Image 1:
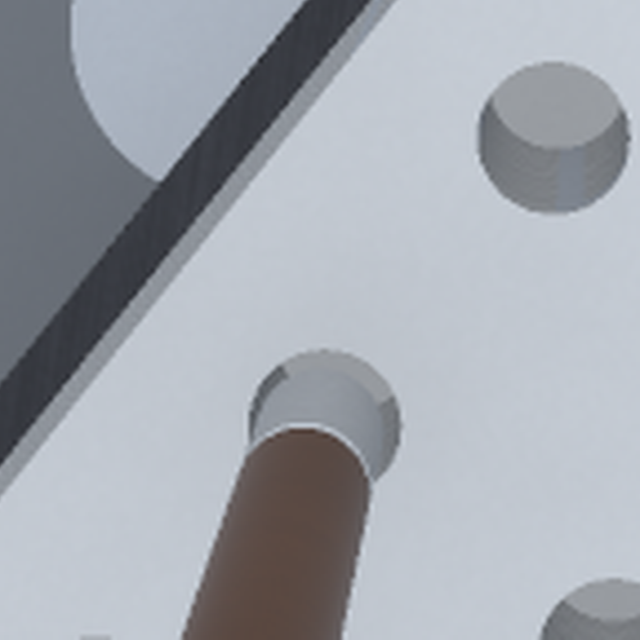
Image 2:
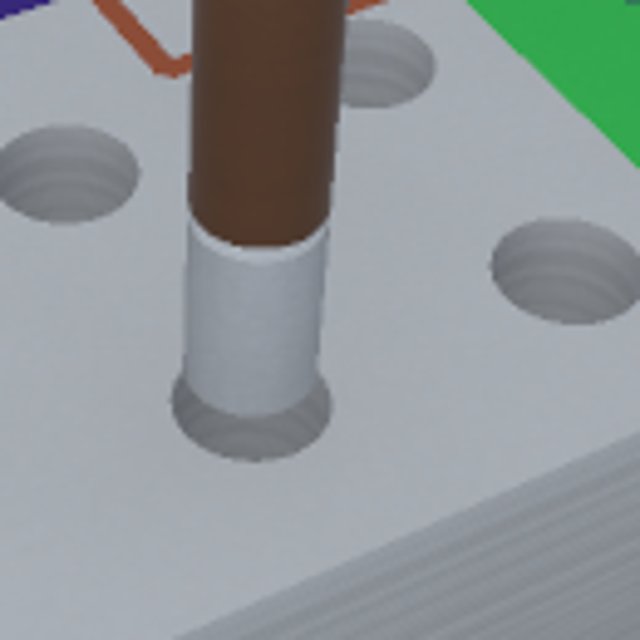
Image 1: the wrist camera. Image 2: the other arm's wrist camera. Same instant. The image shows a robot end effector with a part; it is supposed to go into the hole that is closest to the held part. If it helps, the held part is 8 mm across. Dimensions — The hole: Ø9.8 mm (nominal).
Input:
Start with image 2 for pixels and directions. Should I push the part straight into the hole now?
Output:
Yes. It's lined up and straight, so slide it straight in.
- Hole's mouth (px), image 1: [324, 425]
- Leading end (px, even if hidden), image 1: [321, 427]
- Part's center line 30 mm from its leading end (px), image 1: [279, 578]
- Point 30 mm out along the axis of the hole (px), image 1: [281, 578]
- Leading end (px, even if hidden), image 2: [249, 378]
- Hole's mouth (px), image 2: [251, 401]
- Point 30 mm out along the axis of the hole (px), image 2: [277, 8]
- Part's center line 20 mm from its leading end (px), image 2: [263, 124]
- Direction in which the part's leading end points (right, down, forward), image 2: [0.01, 0.67, 0.75]
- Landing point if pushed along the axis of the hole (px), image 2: [247, 408]
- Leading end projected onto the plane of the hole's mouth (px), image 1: [324, 415]
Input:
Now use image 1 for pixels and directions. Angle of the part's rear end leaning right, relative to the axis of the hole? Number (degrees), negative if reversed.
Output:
0
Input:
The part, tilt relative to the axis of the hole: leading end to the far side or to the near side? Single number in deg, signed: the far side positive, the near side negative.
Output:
0
